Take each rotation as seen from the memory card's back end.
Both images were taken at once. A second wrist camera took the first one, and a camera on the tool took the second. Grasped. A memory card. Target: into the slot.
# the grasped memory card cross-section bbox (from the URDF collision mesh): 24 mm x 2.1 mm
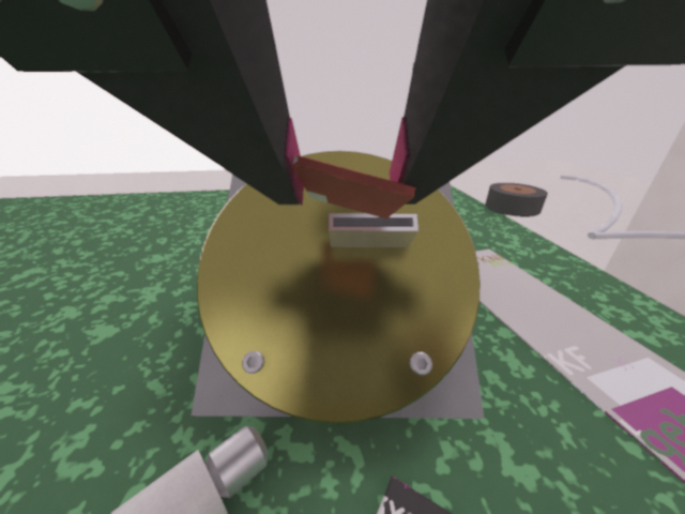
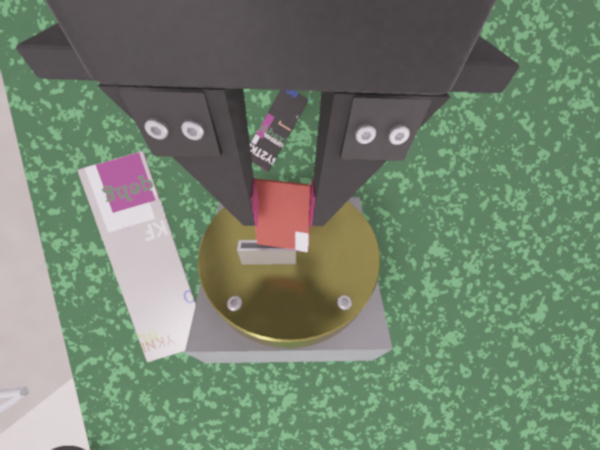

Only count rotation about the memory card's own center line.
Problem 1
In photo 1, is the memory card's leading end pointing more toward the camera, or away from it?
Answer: Away
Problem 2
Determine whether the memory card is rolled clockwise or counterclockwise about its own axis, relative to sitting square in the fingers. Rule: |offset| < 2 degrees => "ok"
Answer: Clockwise
